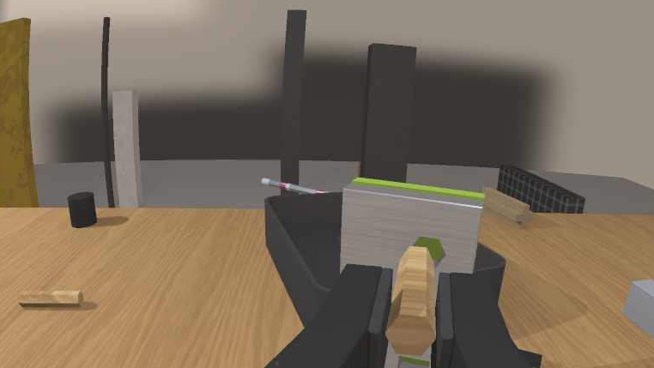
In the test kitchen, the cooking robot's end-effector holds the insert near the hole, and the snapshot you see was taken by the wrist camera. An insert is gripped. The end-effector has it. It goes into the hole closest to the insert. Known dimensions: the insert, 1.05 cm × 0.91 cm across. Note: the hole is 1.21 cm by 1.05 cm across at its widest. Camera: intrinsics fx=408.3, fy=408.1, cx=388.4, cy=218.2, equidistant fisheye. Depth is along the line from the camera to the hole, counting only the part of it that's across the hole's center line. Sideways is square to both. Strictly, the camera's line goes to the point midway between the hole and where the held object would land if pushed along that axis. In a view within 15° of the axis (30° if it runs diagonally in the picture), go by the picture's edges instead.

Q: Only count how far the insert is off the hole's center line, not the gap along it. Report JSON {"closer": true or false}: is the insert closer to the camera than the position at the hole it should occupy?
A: {"closer": false}
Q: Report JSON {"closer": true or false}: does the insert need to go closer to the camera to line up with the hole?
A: {"closer": true}
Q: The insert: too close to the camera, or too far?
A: Too far
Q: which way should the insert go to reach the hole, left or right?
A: right
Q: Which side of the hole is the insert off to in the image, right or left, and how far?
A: Left, 2 mm
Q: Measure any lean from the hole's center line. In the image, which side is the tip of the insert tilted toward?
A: Left
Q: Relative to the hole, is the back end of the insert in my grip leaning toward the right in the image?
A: Yes
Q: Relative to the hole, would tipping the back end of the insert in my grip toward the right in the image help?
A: No
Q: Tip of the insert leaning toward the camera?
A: No
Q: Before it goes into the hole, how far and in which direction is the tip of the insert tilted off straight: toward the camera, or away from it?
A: 7.3° away from the camera
